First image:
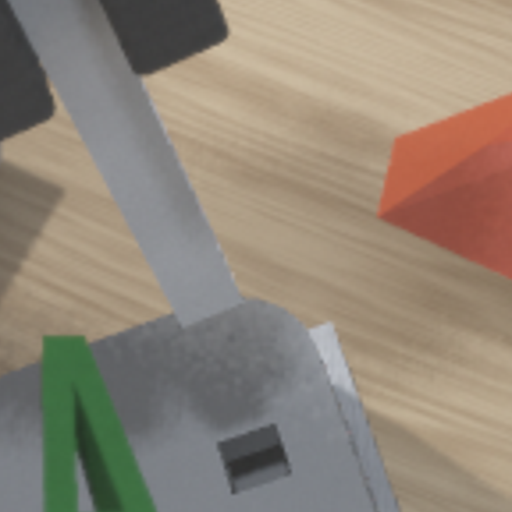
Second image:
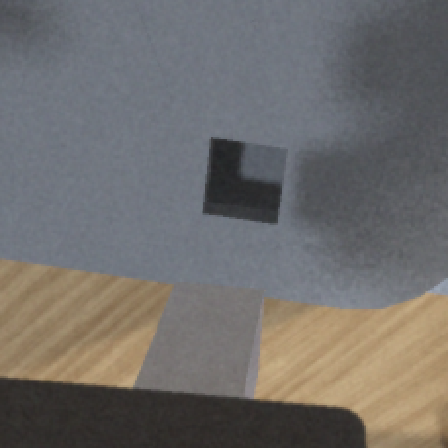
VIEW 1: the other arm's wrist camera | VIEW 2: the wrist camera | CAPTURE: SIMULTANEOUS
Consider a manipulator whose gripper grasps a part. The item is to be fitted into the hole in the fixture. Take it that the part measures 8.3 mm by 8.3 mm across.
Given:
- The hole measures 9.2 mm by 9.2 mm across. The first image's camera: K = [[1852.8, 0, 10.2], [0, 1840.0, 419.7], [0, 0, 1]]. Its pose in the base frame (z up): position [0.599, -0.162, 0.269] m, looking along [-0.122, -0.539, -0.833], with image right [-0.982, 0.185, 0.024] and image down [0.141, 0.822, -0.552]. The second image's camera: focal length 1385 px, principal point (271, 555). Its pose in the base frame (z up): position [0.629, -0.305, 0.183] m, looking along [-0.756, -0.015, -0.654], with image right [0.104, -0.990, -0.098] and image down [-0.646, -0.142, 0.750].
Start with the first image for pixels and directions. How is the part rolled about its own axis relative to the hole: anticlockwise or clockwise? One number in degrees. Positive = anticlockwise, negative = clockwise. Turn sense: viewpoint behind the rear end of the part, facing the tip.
3
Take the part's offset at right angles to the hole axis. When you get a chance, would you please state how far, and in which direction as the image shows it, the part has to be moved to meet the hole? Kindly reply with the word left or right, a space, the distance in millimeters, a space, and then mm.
left 4.3 mm
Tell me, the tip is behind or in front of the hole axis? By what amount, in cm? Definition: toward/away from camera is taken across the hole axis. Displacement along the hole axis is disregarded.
0.04 cm behind
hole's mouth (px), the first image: (254, 458)
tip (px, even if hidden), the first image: (204, 292)
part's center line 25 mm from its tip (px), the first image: (149, 183)
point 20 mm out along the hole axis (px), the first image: (220, 394)
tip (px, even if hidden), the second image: (218, 326)
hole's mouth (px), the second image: (244, 181)
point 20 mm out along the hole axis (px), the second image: (231, 221)
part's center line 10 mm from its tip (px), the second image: (208, 361)
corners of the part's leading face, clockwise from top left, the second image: (182, 285), (258, 292), (253, 365), (179, 358)
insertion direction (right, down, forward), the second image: [0.05, -0.46, 0.89]
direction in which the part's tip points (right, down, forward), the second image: [0.05, -0.46, 0.89]
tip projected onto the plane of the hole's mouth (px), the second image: (248, 217)
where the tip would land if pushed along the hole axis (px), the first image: (279, 443)
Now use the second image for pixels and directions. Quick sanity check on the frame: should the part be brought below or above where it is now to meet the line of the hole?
Above
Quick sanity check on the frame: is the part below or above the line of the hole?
Below
